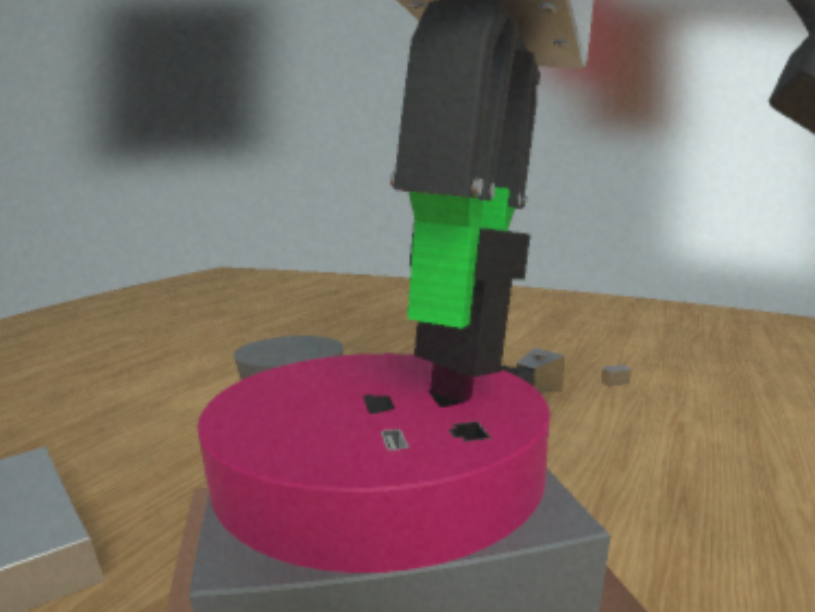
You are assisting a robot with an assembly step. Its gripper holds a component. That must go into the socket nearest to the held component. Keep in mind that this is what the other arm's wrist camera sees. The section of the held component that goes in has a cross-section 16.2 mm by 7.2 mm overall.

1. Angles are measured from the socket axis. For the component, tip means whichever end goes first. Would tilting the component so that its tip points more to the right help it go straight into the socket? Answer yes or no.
yes
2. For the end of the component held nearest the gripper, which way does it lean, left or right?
right
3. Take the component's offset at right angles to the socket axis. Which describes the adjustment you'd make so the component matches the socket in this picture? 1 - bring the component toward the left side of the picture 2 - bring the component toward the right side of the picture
1
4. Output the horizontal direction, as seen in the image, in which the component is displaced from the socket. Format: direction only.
right
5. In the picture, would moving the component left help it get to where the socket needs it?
Yes
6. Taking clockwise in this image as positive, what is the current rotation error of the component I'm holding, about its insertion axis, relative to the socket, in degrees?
-30°
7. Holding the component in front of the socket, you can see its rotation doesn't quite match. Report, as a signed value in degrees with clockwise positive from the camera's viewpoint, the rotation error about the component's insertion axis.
-30 degrees
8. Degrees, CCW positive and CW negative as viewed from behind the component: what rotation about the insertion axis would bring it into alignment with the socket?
-30°
